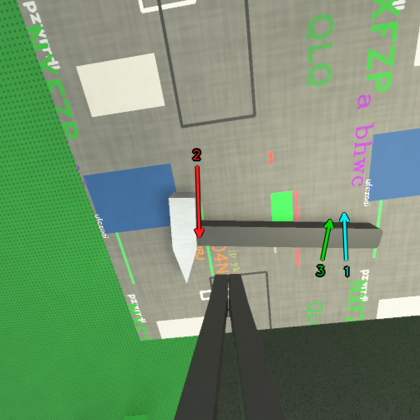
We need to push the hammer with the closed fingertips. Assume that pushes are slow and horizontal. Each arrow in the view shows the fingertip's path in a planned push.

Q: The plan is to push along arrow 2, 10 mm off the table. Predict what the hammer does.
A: It slides along with almost no turn.
